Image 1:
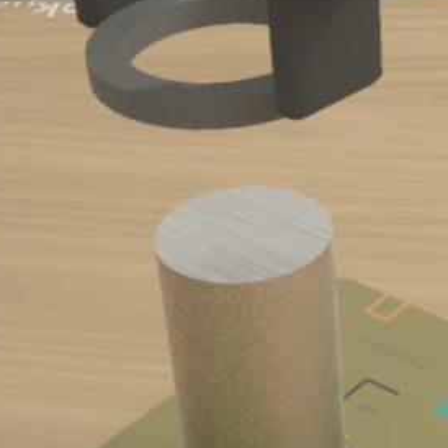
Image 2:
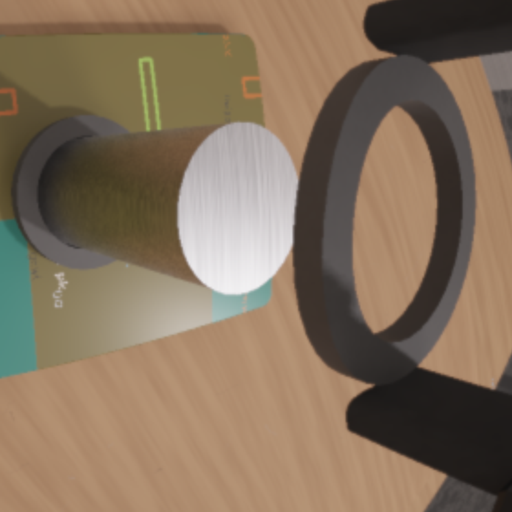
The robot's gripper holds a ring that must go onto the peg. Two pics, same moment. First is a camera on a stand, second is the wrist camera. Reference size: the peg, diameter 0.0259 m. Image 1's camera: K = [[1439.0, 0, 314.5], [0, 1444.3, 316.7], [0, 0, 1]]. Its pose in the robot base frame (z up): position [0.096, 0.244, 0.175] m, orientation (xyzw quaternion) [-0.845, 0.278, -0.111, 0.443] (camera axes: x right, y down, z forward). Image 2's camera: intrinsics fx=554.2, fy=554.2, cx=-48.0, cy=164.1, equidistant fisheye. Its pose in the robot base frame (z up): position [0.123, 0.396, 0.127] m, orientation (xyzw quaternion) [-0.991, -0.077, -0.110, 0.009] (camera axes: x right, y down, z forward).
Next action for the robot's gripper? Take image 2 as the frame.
It's lined up and straight, so push it straight on.
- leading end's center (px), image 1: (224, 65)
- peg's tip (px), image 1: (243, 232)
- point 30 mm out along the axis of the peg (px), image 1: (223, 40)
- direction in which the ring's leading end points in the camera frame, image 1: [0.06, 0.81, 0.58]
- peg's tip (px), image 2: (245, 208)
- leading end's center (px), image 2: (388, 219)
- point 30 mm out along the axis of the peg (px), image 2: (413, 225)
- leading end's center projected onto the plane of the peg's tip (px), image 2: (245, 206)
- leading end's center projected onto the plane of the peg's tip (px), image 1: (242, 231)
